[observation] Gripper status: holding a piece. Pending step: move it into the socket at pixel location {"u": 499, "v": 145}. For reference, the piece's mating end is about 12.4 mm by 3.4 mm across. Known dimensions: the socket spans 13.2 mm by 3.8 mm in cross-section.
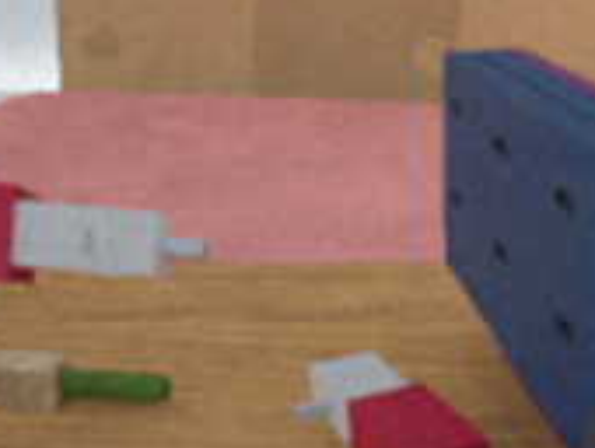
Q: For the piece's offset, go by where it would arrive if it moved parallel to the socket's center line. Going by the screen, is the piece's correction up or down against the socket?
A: The correction is up on the screen.
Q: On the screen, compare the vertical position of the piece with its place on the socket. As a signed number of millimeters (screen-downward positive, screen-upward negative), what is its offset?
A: +17.4 mm
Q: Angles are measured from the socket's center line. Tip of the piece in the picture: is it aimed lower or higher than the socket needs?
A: lower
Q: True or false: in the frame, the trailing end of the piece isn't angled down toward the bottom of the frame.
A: True
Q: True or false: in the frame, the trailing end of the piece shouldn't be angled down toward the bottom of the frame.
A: False
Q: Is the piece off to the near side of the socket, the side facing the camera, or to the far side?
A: near
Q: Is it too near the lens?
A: Yes
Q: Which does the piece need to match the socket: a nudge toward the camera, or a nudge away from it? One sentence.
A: It needs a nudge away from the camera.
